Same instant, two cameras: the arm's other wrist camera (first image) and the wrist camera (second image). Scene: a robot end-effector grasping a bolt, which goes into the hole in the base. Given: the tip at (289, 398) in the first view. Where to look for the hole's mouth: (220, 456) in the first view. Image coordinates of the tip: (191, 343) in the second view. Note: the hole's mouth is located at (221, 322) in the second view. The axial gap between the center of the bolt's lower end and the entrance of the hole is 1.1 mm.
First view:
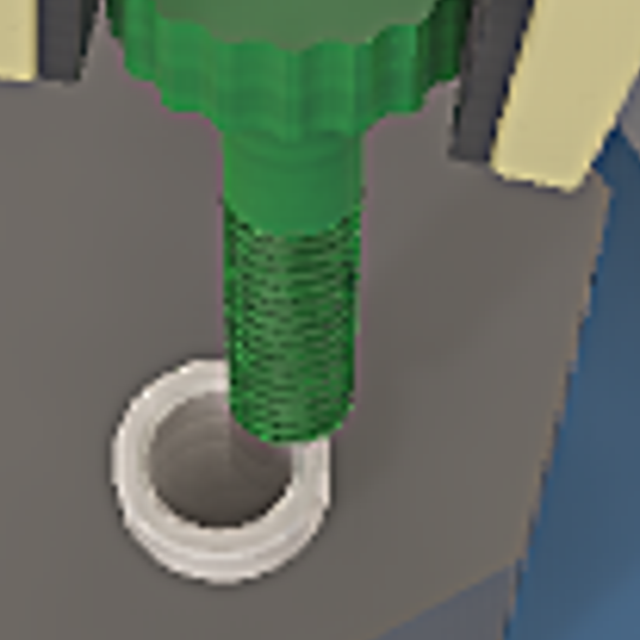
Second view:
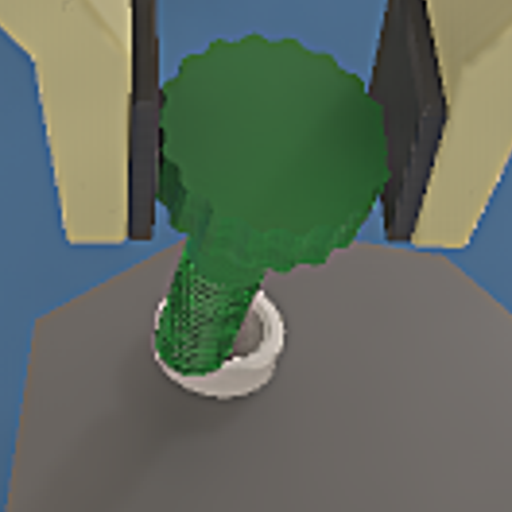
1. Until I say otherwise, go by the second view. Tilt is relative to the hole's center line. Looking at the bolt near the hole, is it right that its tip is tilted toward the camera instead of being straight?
No

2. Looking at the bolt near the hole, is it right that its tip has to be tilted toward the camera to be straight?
Yes

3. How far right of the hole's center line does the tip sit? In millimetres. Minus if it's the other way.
-3

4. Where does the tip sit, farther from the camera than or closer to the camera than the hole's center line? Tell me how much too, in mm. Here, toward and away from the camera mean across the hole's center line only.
Closer, 5 mm

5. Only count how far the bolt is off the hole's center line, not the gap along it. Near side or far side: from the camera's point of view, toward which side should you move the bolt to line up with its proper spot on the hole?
Far side

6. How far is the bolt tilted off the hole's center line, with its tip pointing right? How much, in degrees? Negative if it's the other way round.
-4
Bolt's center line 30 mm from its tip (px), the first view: (293, 46)
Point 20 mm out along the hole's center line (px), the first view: (202, 317)
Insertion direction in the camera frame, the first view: [0.15, 0.38, 0.91]
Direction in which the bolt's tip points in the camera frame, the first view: [0.10, 0.59, 0.80]
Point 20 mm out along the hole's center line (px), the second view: (257, 183)
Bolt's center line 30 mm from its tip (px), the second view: (253, 188)
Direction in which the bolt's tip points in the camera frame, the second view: [-0.10, 0.37, 0.92]
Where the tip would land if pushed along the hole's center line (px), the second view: (189, 350)
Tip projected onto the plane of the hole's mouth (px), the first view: (289, 404)

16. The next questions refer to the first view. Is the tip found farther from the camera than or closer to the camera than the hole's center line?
Farther

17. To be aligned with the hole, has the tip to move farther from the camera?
No
